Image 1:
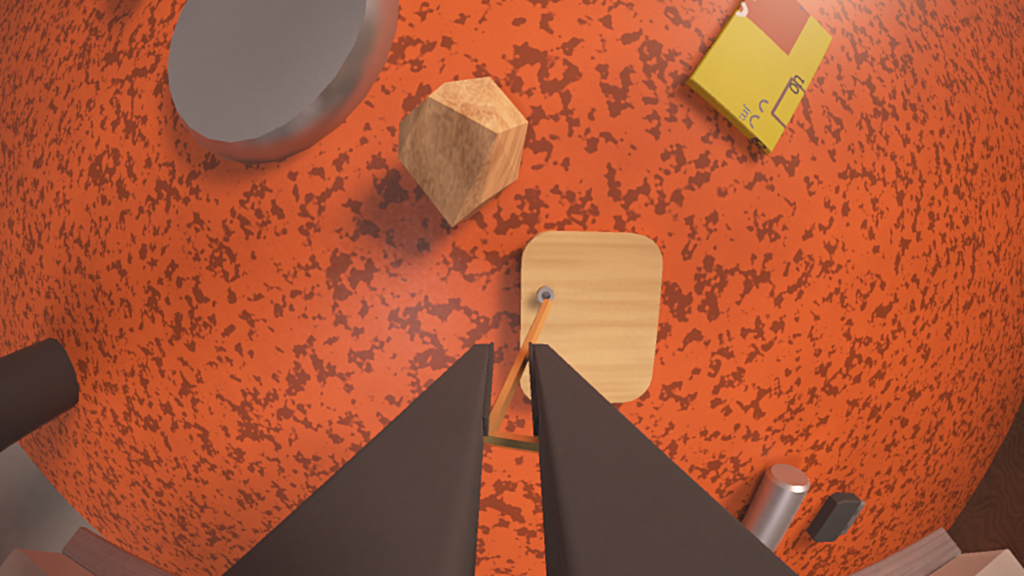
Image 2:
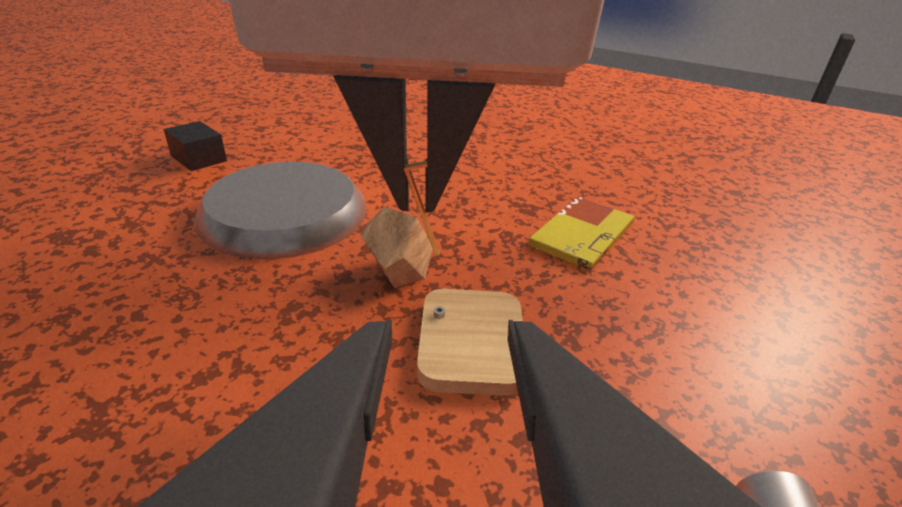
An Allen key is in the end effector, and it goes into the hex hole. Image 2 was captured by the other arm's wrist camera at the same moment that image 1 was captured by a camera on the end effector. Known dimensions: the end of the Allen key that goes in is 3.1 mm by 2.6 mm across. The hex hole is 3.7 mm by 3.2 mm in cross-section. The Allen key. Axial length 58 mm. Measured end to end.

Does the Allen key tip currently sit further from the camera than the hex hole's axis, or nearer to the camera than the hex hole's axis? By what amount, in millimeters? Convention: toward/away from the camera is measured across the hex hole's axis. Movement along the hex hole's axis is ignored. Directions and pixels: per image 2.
5.3 mm further

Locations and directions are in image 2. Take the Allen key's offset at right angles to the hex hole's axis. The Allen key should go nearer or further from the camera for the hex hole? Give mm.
Nearer, 5.3 mm.

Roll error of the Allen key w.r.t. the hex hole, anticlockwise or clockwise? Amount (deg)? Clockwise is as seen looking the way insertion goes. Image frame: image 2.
Hard to tell from this view: somewhere between 18° clockwise and 11° anticlockwise. A closer look or another angle would help.

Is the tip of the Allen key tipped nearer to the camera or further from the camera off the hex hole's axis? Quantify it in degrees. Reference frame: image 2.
12° further

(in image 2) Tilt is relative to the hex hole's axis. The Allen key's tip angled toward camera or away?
away
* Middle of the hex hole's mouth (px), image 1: [545, 295]
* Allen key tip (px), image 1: [547, 302]
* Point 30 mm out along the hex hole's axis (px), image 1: [553, 316]
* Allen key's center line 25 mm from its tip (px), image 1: [527, 346]
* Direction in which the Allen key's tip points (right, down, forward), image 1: [0.26, -0.39, 0.88]
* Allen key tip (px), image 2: [437, 253]
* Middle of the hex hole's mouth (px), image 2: [439, 310]
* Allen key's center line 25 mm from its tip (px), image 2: [425, 219]
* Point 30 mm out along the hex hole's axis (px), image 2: [441, 265]
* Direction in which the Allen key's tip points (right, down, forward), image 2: [0.22, 0.67, 0.71]
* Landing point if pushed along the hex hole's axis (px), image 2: [435, 303]
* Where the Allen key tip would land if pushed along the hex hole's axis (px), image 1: [539, 281]

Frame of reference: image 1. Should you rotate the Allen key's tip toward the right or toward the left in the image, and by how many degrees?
Toward the left, 15°

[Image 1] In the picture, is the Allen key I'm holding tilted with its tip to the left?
No
